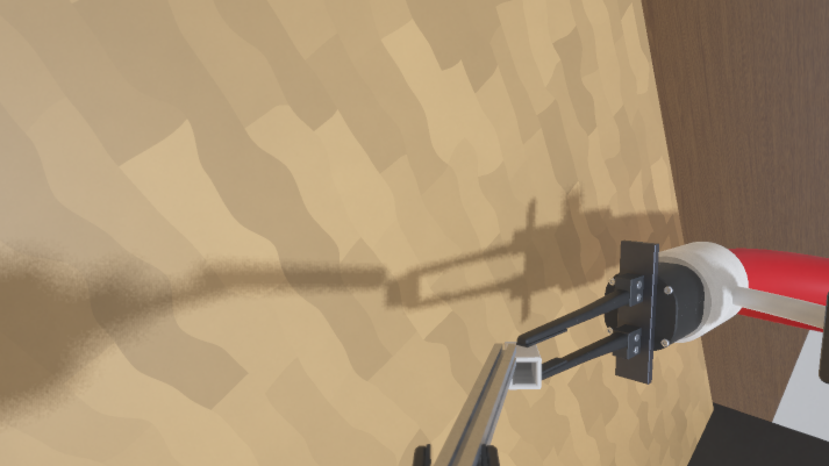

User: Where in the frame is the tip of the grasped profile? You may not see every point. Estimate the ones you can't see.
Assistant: (505, 354)
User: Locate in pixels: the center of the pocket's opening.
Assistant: (524, 373)
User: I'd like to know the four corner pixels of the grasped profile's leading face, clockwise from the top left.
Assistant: (494, 343), (516, 344), (516, 365), (494, 364)
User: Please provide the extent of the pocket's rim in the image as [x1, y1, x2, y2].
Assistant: [512, 362, 536, 385]
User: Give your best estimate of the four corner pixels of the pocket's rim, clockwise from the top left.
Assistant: (512, 362), (536, 362), (535, 384), (512, 385)
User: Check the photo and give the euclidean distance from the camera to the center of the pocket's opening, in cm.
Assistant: 27.1 cm
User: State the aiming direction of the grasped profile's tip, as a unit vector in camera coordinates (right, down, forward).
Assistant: [0.20, -0.14, 0.97]
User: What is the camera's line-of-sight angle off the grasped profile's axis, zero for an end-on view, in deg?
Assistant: 19°
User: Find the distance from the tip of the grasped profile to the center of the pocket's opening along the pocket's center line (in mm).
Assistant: 1.2 mm
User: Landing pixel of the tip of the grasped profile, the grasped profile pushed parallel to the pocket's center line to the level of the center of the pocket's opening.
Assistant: (505, 353)
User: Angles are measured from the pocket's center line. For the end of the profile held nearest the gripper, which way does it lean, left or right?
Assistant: left
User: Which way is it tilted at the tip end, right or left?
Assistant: right
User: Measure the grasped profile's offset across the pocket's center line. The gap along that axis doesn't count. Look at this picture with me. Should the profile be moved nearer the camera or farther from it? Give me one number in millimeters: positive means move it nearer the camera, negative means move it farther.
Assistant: -11.7 mm
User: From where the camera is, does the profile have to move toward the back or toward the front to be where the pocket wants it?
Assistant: back
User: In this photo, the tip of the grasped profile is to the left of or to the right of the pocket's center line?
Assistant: Left
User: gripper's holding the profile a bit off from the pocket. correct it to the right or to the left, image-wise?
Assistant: to the right
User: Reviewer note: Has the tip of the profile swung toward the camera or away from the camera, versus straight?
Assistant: The tip has swung 5° away from the camera.
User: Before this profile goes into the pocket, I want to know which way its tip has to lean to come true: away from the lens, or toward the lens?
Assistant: Toward the lens
